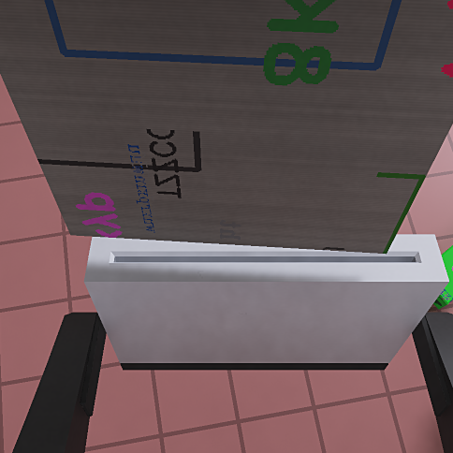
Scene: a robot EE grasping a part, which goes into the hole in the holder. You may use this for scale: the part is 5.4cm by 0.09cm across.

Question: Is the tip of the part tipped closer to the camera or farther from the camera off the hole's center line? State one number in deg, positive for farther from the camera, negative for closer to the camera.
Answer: 1
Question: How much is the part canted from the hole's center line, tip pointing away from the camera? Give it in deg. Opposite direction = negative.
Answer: 1
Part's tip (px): (226, 243)
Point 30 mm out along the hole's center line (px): (283, 118)
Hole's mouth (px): (265, 257)
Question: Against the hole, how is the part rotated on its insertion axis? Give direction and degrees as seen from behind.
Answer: Clockwise 4°
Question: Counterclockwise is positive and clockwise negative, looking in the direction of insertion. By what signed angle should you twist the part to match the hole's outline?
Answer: +4°
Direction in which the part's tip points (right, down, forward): [0.00, 0.53, 0.85]
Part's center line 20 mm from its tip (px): (228, 155)
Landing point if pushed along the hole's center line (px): (226, 258)
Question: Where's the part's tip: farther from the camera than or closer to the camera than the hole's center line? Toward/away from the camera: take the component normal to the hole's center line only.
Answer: Closer
